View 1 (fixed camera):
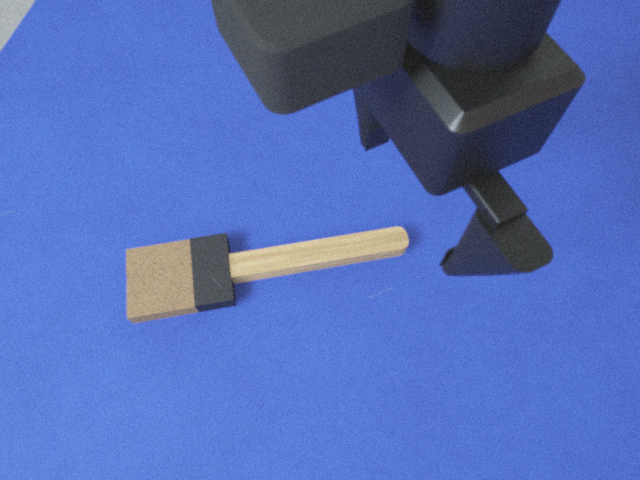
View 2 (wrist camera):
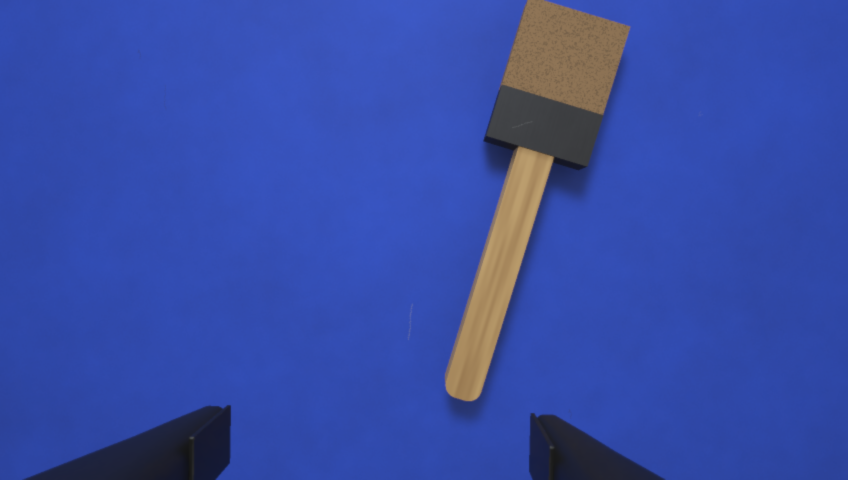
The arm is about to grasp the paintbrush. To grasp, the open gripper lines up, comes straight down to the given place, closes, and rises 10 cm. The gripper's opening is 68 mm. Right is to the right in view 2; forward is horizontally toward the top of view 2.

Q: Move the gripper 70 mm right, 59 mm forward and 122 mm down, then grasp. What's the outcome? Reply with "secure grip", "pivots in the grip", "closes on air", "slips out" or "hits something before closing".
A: secure grip

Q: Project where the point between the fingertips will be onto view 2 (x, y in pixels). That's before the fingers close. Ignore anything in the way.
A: (546, 208)
